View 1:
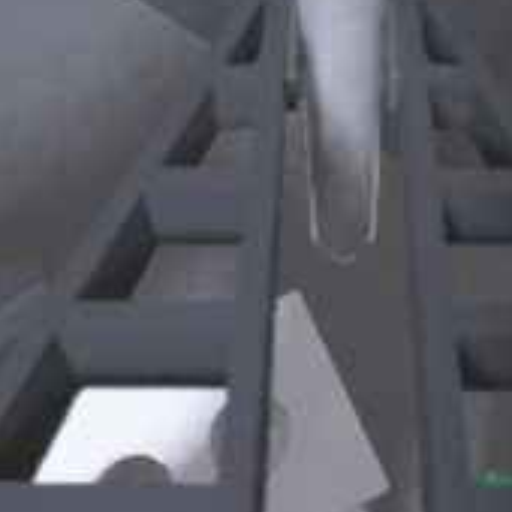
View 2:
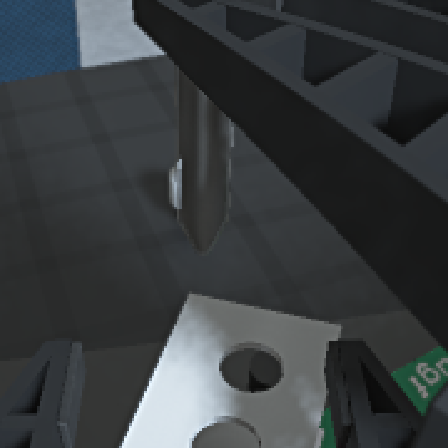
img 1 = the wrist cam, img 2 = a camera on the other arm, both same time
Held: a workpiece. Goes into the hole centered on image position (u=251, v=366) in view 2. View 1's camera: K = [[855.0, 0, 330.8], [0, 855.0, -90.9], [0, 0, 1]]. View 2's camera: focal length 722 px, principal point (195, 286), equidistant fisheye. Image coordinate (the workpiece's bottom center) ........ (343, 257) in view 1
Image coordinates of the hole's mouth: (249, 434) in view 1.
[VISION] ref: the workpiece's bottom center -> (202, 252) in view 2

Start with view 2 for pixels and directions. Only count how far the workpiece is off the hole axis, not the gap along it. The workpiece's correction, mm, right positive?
11 mm

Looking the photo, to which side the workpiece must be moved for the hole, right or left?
Right

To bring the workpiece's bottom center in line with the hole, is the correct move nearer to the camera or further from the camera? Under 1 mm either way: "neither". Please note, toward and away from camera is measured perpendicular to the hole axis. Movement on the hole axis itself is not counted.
nearer
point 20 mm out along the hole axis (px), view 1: (238, 377)
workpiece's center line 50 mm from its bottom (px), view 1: (342, 60)
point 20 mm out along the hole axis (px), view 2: (258, 290)
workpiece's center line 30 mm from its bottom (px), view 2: (203, 130)
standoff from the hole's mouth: 4 mm
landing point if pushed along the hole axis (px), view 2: (202, 266)
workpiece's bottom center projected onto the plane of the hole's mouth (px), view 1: (343, 269)
